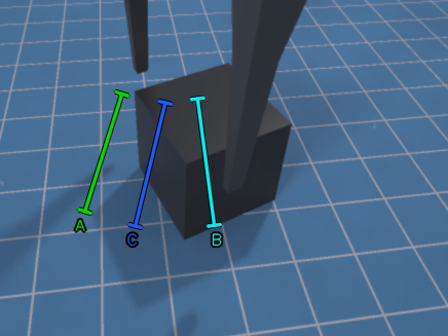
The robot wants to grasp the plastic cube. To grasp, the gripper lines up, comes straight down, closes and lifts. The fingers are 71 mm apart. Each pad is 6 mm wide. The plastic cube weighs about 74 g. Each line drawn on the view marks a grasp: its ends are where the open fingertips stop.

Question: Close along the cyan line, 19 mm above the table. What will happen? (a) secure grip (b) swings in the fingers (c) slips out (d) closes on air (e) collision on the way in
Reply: a
